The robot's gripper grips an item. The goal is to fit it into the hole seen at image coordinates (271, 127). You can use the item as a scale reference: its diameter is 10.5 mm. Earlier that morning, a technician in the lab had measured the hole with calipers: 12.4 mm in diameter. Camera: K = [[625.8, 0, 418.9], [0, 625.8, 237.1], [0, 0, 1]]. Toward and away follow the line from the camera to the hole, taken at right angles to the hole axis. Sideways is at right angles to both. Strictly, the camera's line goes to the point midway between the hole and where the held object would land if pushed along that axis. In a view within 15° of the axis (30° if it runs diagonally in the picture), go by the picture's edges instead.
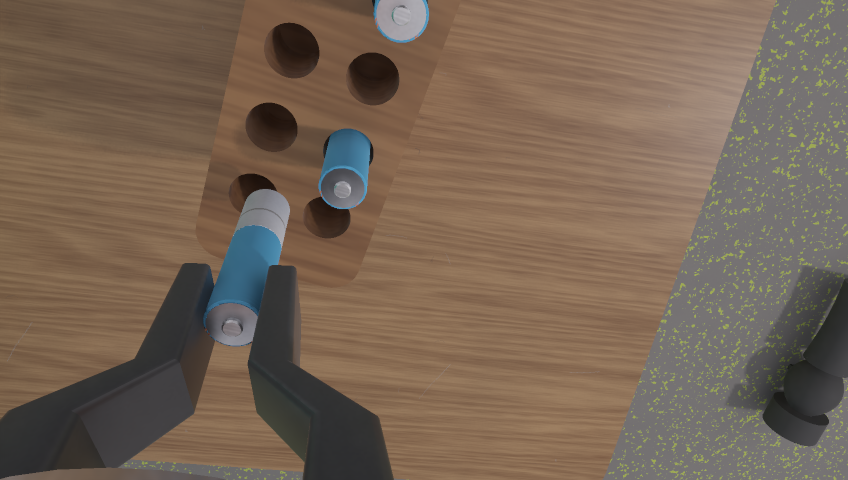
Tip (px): (267,208)
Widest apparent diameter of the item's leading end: 44 px
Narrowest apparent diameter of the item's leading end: 37 px
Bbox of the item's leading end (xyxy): [245, 189, 288, 226]
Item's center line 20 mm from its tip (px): (254,252)
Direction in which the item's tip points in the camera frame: [-0.07, -0.51, 0.86]
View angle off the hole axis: 22.4°
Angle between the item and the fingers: 10.4°
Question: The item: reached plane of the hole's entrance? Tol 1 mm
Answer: No
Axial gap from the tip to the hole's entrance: 11.3 mm
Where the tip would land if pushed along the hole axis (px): (275,187)
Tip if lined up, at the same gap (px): (263,145)
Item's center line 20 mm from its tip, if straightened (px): (250,251)
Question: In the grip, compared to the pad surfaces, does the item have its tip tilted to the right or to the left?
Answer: Left
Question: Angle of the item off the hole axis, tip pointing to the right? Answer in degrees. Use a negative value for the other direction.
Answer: -2.1
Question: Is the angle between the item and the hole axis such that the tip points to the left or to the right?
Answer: Left
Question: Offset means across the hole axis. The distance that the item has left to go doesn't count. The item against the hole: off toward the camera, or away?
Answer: away
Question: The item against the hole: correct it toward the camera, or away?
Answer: toward the camera
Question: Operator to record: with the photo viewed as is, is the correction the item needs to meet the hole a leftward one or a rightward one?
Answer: Leftward
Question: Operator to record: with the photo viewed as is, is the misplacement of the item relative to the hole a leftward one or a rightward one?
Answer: Rightward
